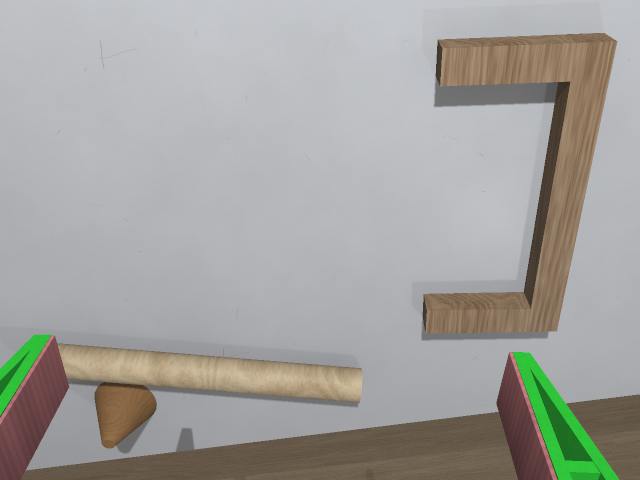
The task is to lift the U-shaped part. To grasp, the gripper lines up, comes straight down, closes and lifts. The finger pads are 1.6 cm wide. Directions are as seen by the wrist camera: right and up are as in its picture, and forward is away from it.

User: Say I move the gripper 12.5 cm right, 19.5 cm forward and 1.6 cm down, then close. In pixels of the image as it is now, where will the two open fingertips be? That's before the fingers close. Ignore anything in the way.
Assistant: [438, 319] and [621, 325]

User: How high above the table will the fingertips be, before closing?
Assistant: 0.8 cm

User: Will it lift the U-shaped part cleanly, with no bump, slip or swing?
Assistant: No.
